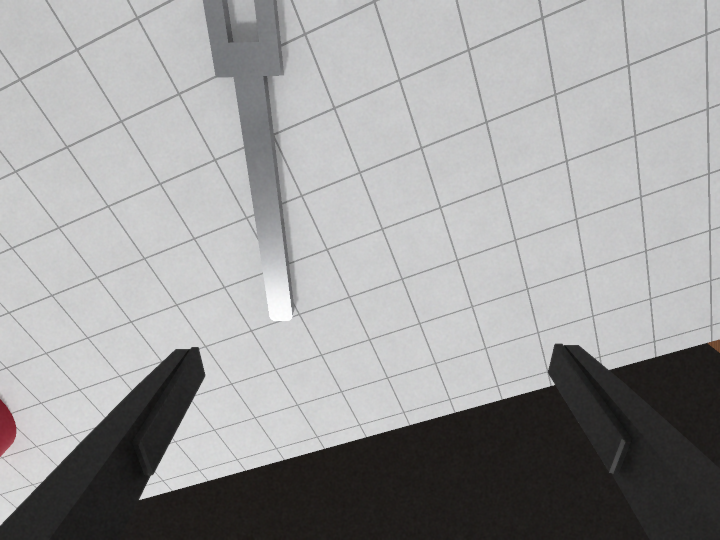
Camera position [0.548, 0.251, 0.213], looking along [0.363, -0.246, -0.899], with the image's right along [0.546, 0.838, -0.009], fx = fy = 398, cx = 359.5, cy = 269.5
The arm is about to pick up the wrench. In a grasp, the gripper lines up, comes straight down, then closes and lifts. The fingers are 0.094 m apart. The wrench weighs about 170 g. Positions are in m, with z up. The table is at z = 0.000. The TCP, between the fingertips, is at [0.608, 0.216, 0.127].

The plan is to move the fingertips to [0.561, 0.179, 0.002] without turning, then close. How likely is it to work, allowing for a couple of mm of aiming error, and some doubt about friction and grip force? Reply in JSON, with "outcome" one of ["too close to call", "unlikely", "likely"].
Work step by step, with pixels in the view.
Open fingertips: [176, 181] and [352, 178]
Their height above the table: 0.002 m
Way in: clear.
The fingers overlap it by 0.006 m from their tips.
Width at the pads: 0.013 m
Once gripped, the pads press on it head-on.
Weight: about 170 g
Center of mass: [263, 169], 0.006 m horizontally from the middle of where it's gripped
The pads can hold that.
Answer: {"outcome": "likely"}

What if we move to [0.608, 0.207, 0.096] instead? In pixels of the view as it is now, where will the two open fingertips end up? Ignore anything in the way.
[216, 314] and [487, 311]

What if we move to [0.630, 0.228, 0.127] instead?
[286, 395] and [618, 392]

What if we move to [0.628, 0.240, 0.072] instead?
[331, 280] and [567, 277]

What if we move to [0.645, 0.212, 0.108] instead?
[286, 401] and [556, 399]

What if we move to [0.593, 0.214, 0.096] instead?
[200, 270] and [486, 267]

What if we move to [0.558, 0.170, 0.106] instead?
[0, 271] and [309, 266]
